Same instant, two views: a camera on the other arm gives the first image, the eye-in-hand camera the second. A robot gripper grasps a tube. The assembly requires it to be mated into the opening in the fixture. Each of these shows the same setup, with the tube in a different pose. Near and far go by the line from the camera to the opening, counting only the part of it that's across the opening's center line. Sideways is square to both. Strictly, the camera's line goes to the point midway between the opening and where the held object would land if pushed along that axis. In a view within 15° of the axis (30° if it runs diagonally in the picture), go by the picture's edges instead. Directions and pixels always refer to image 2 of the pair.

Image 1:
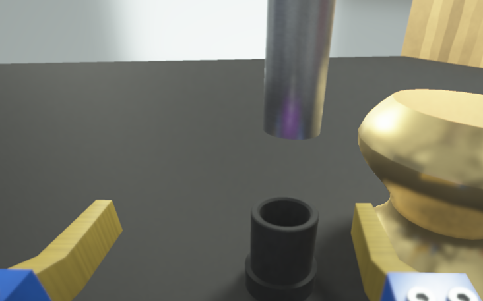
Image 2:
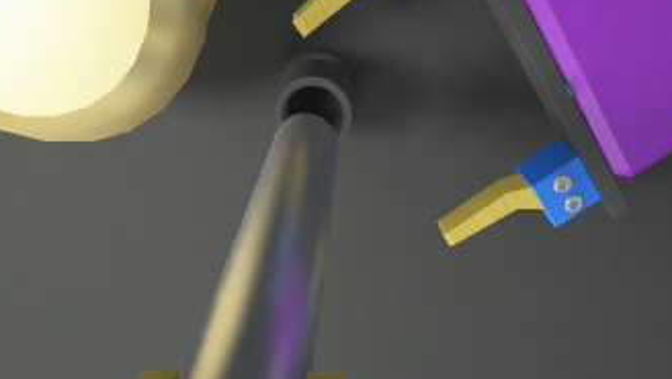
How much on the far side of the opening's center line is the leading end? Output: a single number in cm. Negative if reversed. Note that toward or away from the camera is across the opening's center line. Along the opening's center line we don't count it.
0.00
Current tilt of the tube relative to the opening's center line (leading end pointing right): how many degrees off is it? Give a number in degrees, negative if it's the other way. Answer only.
0.0
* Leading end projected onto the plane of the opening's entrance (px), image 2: (313, 117)
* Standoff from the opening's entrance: 2.98 cm

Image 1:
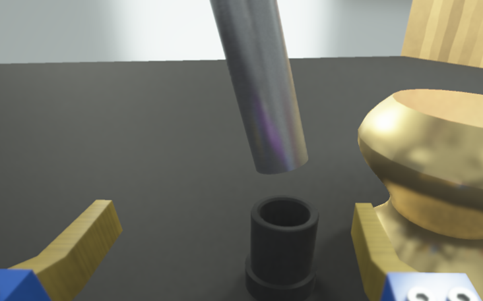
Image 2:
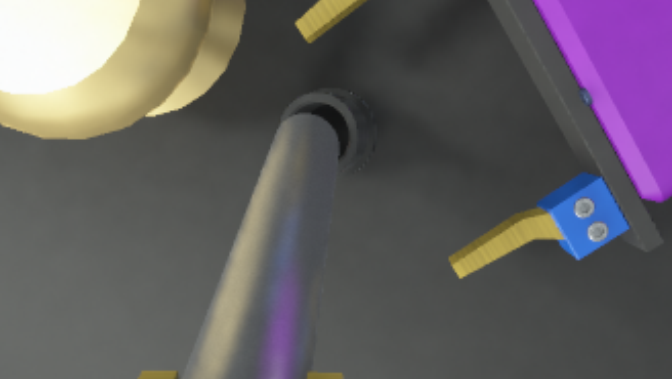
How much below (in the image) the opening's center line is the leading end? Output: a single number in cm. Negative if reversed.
0.27
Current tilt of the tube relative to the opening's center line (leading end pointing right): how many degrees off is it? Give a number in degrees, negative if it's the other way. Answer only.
-6.3
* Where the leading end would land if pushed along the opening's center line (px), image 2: (318, 144)
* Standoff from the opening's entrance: 1.77 cm

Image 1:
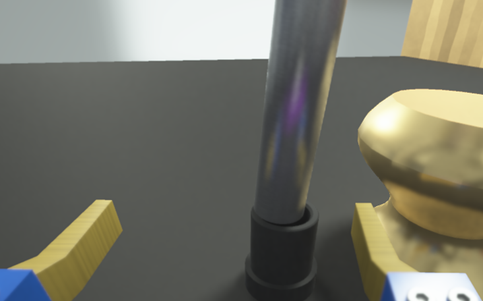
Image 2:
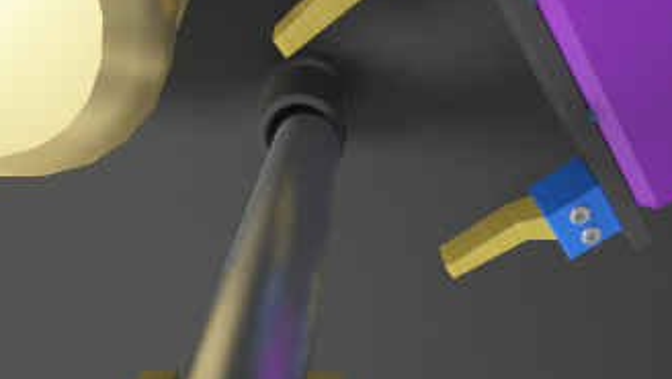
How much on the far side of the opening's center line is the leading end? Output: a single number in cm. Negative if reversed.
0.14
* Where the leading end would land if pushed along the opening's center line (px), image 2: (306, 145)
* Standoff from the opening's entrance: 0.10 cm

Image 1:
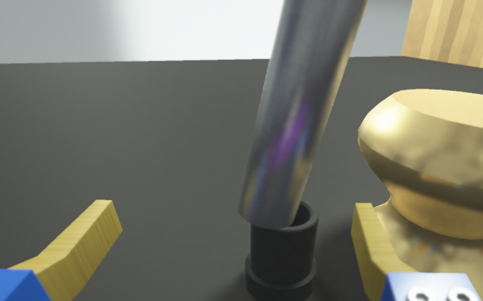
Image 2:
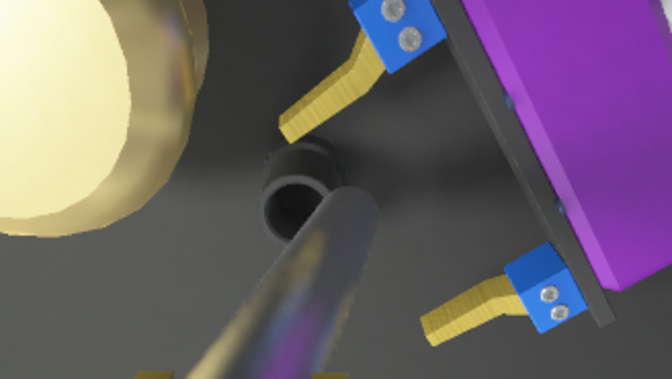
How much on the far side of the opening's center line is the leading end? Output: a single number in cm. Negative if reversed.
-0.51
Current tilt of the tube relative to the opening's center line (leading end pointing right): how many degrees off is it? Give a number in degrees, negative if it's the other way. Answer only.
6.9
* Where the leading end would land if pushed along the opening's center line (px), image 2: (350, 206)
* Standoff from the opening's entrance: 0.85 cm

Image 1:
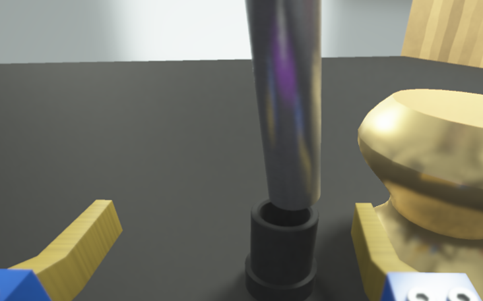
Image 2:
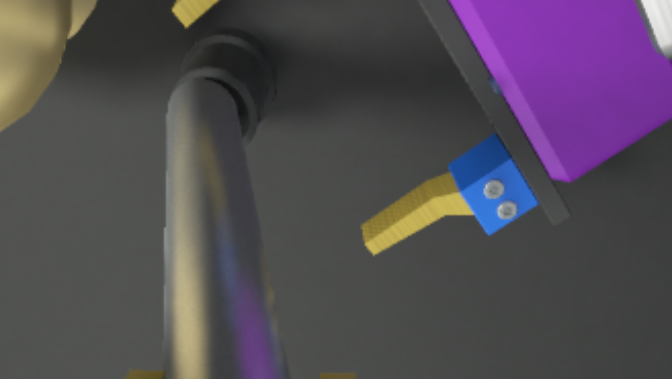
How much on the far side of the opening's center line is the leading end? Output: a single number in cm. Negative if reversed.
-0.15
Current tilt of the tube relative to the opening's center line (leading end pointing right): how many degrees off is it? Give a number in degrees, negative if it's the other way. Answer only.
-10.4
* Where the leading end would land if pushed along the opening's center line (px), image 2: (208, 104)
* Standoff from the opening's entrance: 0.77 cm
